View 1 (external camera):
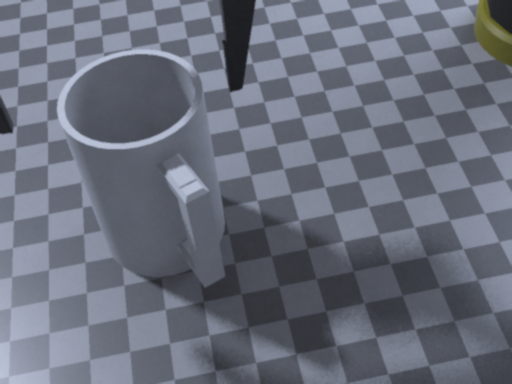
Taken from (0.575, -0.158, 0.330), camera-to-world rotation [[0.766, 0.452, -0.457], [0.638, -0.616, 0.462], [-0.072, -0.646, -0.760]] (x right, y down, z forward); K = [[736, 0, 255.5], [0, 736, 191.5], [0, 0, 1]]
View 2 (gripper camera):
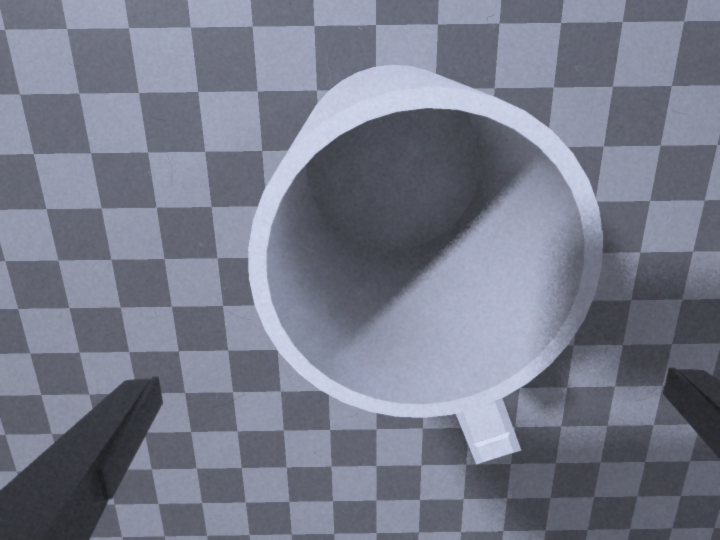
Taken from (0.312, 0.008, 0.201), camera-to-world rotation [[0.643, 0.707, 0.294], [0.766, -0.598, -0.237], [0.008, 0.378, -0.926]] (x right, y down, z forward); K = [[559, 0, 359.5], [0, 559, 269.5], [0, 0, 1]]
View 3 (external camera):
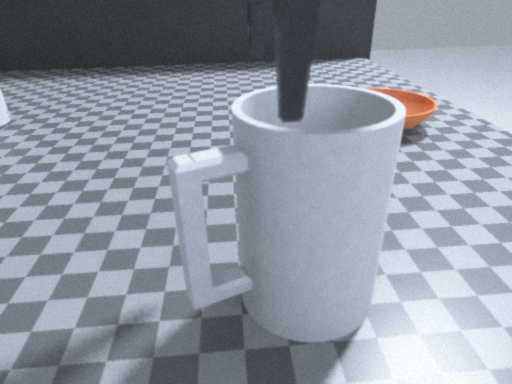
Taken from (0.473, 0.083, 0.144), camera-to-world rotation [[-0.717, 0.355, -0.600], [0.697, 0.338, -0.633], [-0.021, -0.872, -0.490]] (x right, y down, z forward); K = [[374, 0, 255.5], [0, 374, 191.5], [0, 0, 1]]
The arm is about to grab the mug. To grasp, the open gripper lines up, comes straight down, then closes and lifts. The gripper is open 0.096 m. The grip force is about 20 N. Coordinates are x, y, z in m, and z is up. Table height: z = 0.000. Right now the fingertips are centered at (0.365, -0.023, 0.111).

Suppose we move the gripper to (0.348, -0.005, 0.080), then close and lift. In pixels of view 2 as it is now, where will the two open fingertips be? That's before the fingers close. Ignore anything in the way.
(199, 219) and (626, 212)

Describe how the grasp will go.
It's held firmly, and lifts cleanly.
